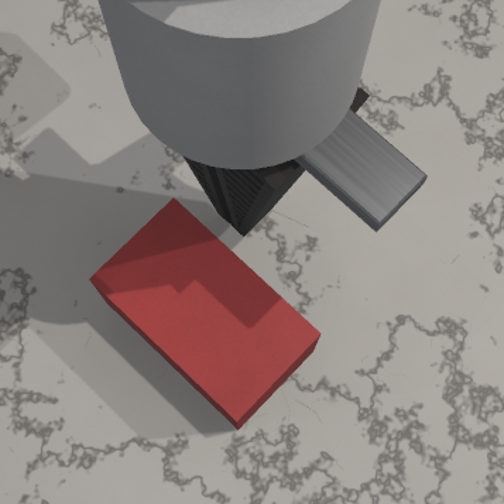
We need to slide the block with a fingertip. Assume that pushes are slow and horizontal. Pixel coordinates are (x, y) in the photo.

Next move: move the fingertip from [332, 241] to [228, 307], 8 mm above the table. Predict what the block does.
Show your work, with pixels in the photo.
In the photo, it goes mostly left.
The center of mass is at [206, 317]. Projected to the push's height, it's at [208, 322].
The push's line passes through the center of mass.
Pushing left, through the center of mass, slides it with almost no turn.
Answer: It slides along with almost no turn.
